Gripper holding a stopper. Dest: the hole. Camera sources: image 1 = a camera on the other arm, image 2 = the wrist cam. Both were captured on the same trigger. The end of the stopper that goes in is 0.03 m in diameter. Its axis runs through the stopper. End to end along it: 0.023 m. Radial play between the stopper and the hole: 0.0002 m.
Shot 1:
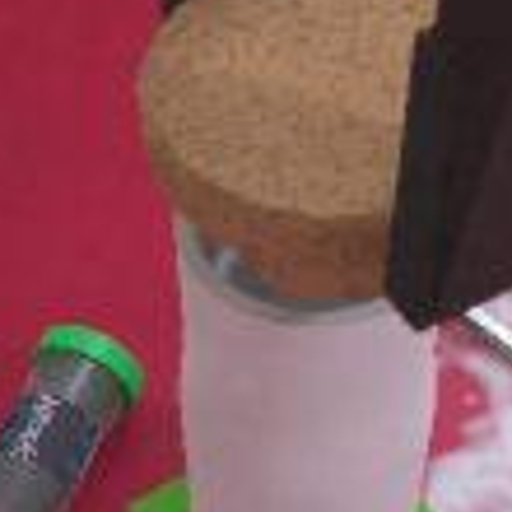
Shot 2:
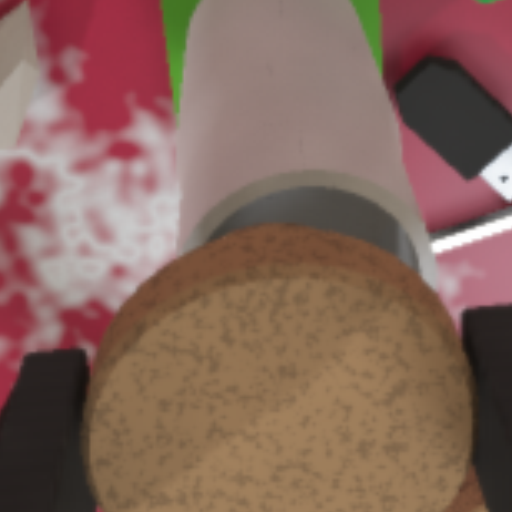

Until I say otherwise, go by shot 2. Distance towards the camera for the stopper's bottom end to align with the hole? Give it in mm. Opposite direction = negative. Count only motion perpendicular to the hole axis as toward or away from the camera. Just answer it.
0
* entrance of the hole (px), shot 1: (313, 216)
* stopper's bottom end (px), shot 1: (331, 217)
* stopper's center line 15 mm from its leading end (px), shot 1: (333, 129)
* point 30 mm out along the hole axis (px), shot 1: (320, 29)
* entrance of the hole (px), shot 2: (307, 288)
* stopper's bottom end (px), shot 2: (274, 310)
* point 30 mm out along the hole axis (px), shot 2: (330, 464)
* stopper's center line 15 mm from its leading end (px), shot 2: (280, 390)
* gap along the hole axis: 4 mm
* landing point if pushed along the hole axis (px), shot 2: (272, 289)
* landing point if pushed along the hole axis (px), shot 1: (330, 240)
